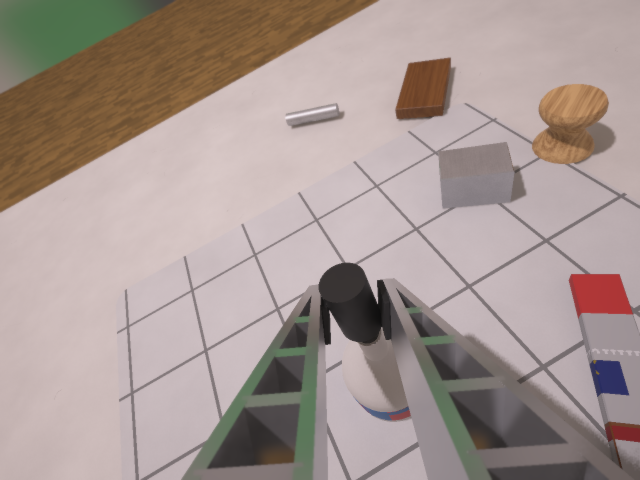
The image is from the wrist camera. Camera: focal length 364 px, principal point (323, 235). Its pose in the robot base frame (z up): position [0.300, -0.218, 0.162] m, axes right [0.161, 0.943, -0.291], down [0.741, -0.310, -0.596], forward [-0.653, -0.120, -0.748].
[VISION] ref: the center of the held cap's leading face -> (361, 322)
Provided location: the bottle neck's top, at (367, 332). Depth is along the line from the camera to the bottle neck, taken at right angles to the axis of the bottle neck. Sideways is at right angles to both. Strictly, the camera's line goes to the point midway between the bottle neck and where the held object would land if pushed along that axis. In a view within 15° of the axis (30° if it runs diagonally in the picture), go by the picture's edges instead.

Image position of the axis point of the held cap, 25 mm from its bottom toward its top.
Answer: (343, 285)

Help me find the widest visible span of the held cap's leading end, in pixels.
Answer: 43 px

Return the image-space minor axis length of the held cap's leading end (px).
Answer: 37 px

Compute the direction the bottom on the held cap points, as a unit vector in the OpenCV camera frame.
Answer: [0.33, 0.68, 0.66]

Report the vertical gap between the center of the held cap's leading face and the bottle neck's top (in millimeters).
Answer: 12.1 mm

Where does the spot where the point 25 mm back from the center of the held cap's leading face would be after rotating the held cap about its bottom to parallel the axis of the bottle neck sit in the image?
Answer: (346, 292)

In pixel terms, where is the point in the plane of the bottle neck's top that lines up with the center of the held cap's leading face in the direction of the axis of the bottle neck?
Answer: (367, 334)

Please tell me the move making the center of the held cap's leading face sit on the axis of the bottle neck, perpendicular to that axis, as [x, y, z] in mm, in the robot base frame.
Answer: [-0.9, 0.1, 0.0]

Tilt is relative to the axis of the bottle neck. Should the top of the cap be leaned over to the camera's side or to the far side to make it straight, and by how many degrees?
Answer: To the camera's side, 7 degrees.

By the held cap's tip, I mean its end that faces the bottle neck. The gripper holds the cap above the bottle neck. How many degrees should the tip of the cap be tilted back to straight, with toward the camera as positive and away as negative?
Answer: -7°

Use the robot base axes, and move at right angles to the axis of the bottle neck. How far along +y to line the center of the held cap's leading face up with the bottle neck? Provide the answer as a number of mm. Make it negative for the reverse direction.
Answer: 0.1
